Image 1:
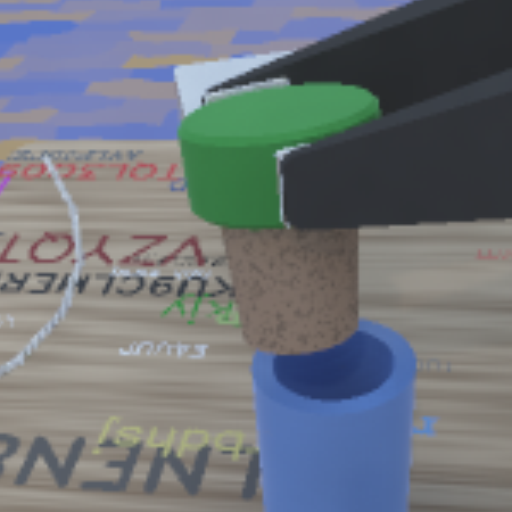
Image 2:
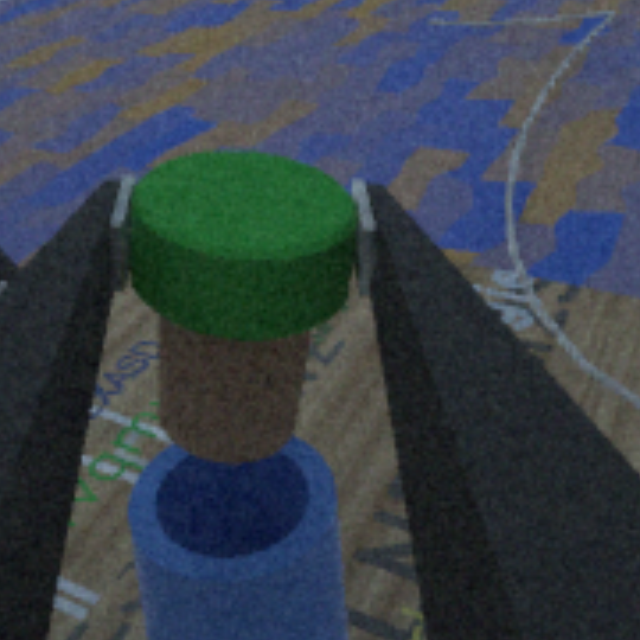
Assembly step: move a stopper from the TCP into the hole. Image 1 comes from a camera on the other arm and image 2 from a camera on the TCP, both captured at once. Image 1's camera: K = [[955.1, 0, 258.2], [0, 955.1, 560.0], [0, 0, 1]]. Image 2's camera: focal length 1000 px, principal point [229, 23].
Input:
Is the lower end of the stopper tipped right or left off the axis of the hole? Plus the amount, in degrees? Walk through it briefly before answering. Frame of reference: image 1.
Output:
Lower end at [300, 328]
30 mm back along its center line: [282, 158]
If it were straight, that would be at [293, 168]
The difference has a component of 11.8 px left
At about 6.14 px/mm, that's 11.8 / 6.14 = 1.9 mm
Its tail end leans asin(1.9 / 30) = 4° that way, so its lower end points right
Answer: right, 4 degrees
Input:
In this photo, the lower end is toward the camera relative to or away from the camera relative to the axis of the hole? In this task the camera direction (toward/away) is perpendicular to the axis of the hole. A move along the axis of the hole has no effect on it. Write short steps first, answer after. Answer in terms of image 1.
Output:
Image 1: lower end at [300, 328], hole at [333, 362]
Image 2: lower end at [227, 414], hole at [232, 495]
Let g be the gap along the axis, d the offset away from image 1's camera, and s the offset to the right in image 1
s ≈ -5.9 mm
In image 1 it looks 6.5 mm out along the axis: 0.81 g + 0.58 d + 0.01 s = 6.5
In image 2 it looks 0.7 mm across the axis (right is positive): 0.88 d - 0.47 s = 0.7
Solving: g = 9.8 mm, d = -2.4 mm
Answer: toward
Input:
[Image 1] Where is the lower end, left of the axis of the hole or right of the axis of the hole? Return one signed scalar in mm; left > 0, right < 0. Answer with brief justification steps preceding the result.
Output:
Lower end at [300, 328], hole at [333, 362]
Gap along the axis ≈ 9.7 mm
Pushed straight in, it lands at [302, 371]
Its miss has a component of 30.9 px left
Scale that way ≈ 5.22 px/mm
Offset = 30.9 / 5.22 = 5.9 mm
Answer: 5.9
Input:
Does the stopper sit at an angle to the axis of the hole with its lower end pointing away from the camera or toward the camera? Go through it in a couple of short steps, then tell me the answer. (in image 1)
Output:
If it were straight, the stopper would be seen about 57° from end-on
It's seen about 66° from end-on
Its tail end leans 66 - 57 = 9° away from the camera, so its lower end points toward the camera
Answer: toward
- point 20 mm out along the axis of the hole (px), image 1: [331, 269]
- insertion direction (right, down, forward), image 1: [0.07, 0.68, 0.73]
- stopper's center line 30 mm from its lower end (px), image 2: [242, 242]
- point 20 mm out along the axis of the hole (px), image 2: [219, 383]
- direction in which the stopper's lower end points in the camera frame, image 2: [-0.07, 0.95, 0.29]
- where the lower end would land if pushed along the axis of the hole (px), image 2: [233, 465]
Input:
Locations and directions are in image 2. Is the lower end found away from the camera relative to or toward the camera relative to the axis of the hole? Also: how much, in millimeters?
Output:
away, 6.3 mm
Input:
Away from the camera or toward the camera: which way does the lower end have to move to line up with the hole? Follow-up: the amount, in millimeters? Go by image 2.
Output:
toward, 6.3 mm
